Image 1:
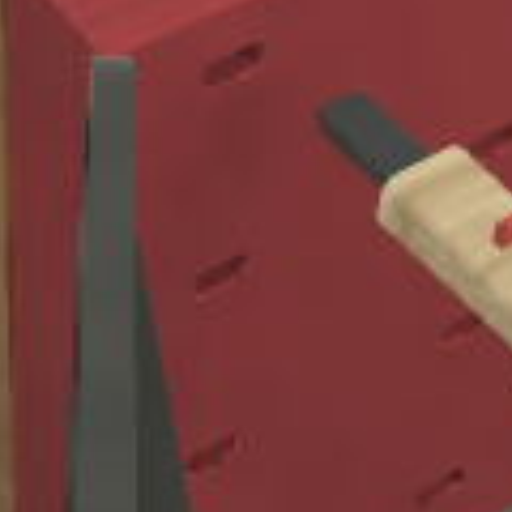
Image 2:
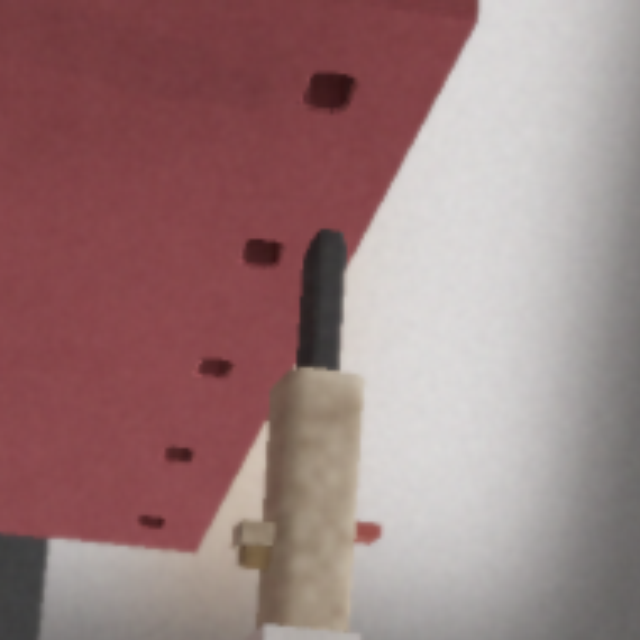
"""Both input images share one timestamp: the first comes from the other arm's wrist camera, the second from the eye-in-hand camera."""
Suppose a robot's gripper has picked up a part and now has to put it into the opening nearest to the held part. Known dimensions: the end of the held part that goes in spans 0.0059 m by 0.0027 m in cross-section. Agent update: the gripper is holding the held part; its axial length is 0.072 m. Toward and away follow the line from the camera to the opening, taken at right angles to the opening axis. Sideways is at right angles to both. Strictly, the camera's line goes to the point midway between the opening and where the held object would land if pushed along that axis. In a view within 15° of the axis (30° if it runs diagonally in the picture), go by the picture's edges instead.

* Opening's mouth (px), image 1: [233, 67]
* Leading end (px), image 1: [335, 106]
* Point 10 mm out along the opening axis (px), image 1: [292, 130]
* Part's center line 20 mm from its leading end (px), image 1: [472, 233]
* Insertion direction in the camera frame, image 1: [-0.51, -0.60, 0.62]
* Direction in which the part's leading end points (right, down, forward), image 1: [-0.55, -0.57, 0.61]
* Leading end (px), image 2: [325, 238]
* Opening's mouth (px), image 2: [328, 93]
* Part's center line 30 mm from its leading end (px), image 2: [303, 592]
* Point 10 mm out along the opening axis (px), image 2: [320, 208]
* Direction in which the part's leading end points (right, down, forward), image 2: [0.06, -0.99, 0.08]
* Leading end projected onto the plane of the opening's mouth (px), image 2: [334, 119]
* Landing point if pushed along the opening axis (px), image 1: [272, 40]
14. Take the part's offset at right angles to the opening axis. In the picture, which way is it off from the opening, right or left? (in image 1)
right
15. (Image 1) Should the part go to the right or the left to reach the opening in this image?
The left
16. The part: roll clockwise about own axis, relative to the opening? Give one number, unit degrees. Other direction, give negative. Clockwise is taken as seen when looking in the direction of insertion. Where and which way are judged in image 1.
4
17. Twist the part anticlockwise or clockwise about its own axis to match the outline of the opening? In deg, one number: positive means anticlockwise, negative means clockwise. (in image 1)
4
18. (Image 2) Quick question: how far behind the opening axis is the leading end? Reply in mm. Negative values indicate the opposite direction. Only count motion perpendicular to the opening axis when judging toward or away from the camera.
4.6
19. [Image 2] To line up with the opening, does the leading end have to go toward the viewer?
Yes
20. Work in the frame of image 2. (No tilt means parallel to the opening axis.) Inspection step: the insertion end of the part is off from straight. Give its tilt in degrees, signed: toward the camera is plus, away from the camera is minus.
3°
